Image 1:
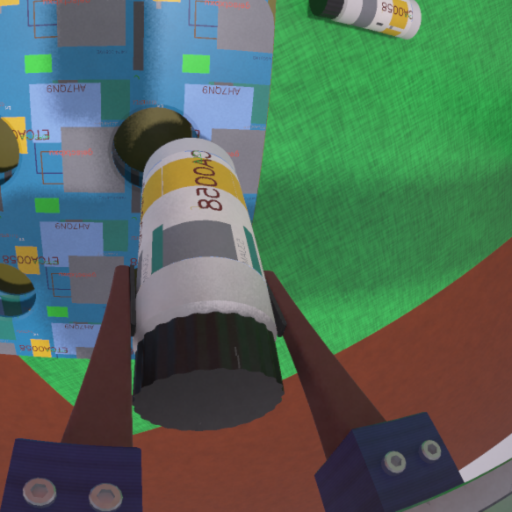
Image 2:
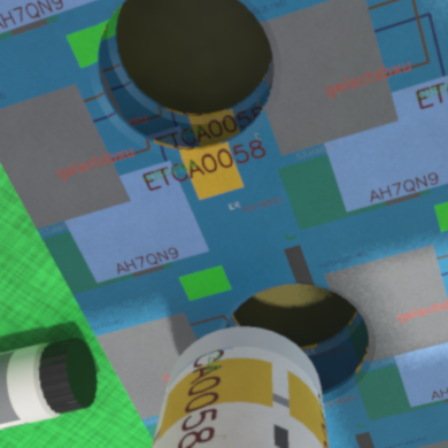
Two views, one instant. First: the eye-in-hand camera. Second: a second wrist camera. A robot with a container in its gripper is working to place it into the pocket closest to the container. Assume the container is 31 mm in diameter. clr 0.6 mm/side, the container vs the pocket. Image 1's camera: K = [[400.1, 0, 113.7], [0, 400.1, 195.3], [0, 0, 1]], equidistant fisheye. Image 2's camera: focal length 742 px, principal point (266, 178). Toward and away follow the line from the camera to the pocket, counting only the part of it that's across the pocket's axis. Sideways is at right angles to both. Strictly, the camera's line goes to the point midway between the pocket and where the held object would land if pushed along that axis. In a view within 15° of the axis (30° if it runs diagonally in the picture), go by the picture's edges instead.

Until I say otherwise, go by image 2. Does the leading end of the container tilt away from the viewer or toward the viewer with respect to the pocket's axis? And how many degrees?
11.7° away

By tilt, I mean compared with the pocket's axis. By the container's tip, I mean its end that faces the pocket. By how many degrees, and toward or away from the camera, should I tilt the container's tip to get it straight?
11.7 degrees, toward the camera.

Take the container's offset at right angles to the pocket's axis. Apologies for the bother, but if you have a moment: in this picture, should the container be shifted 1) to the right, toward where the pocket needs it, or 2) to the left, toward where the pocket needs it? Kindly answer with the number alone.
1

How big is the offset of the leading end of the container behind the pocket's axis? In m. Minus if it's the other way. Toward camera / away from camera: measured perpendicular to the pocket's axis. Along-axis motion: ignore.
-0.0004

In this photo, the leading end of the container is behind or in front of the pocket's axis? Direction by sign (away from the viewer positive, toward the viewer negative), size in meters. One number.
-0.0004
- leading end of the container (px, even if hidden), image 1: (189, 176)
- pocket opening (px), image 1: (156, 151)
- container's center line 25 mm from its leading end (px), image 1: (194, 223)
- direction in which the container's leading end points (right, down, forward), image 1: [0.09, -0.58, 0.81]
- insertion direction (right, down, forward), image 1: [0.02, -0.42, 0.91]
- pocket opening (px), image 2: (296, 347)
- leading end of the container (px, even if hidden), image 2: (244, 391)
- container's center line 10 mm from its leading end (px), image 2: (242, 420)
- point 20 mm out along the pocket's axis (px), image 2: (299, 414)
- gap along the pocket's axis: 0.0143 m
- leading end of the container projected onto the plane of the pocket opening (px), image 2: (246, 345)
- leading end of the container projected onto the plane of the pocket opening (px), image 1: (183, 161)

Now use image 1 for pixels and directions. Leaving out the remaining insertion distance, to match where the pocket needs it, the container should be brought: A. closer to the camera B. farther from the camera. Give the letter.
A

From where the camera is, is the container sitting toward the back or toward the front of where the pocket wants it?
back
